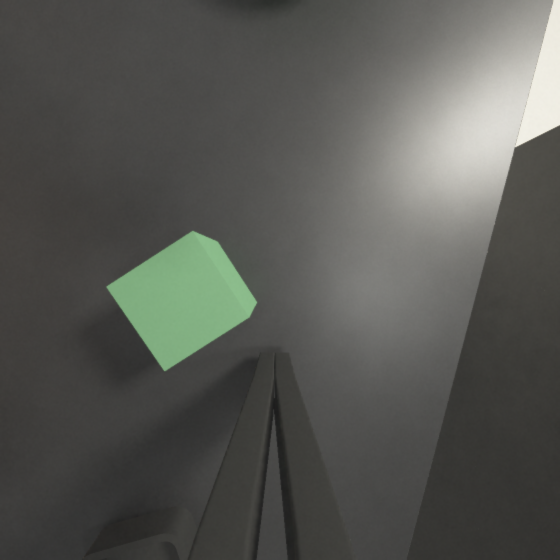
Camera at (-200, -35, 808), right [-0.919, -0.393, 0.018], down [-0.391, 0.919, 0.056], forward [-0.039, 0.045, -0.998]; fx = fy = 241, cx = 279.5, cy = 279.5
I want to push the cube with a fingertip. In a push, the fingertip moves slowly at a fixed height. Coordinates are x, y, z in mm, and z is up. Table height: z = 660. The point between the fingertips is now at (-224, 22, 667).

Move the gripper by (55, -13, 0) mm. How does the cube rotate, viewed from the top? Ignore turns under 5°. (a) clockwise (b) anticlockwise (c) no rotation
a

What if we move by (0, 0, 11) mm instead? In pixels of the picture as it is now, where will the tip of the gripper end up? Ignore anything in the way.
(274, 378)

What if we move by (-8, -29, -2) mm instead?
(304, 330)
